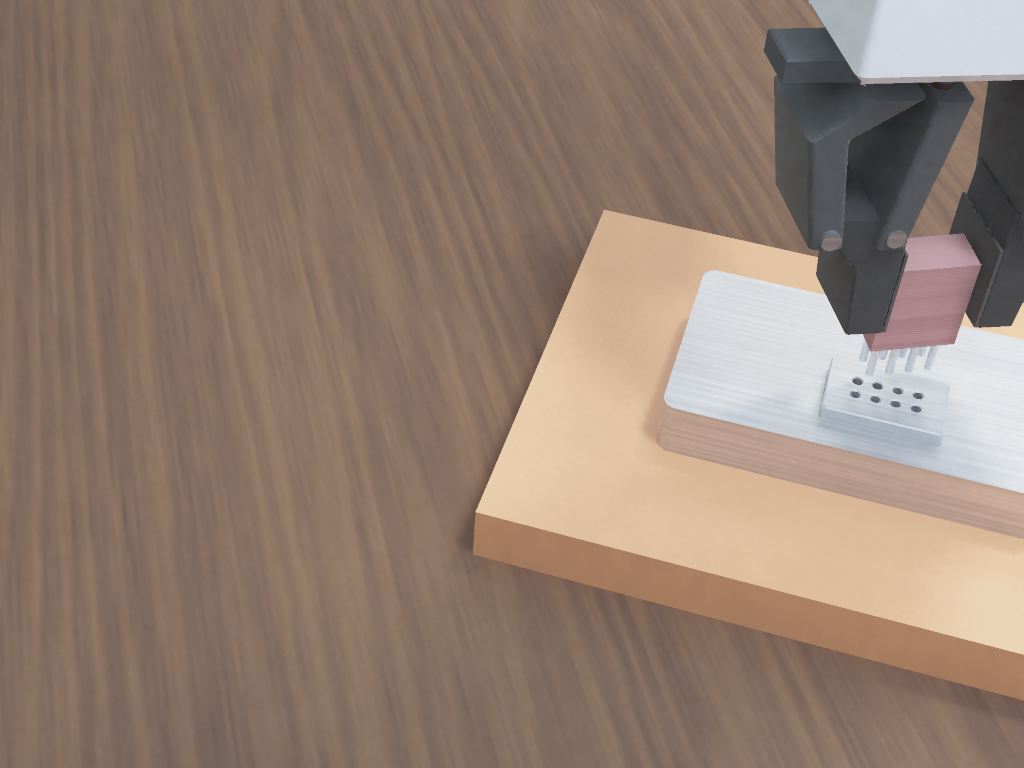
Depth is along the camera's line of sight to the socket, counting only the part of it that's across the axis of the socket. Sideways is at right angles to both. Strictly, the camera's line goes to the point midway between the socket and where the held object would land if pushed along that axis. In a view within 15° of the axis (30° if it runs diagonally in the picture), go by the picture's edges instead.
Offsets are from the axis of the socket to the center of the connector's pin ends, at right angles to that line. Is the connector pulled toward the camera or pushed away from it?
pushed
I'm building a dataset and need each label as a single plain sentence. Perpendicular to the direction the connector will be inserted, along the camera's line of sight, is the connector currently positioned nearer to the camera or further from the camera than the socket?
It is positioned further from the camera.
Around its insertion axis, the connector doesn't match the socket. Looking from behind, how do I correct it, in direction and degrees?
Clockwise by 25.6°
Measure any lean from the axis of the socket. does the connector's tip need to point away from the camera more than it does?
no
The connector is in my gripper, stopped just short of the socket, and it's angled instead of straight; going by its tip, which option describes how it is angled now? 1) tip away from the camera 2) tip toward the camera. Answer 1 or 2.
1
